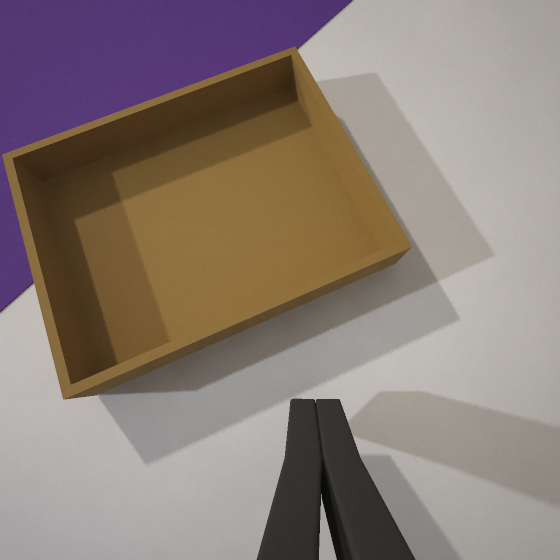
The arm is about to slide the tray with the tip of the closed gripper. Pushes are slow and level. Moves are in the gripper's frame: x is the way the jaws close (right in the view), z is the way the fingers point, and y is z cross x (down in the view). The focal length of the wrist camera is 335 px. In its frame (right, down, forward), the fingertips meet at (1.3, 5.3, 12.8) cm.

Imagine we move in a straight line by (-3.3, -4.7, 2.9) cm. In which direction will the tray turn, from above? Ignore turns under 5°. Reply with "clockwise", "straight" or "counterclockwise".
straight

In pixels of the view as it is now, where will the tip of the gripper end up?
(234, 279)

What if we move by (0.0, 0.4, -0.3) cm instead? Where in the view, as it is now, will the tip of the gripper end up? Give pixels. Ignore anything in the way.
(316, 434)

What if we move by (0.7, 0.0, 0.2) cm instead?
(332, 415)
